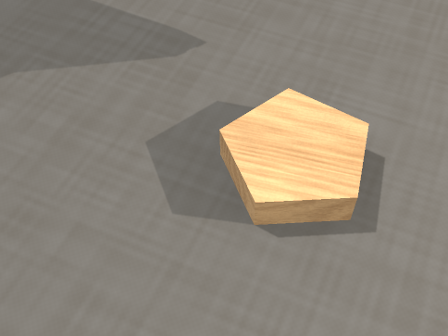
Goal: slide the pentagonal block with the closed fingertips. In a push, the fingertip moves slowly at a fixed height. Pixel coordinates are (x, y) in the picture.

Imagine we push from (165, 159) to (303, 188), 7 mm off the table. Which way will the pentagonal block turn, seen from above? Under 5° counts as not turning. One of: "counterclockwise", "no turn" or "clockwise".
counterclockwise
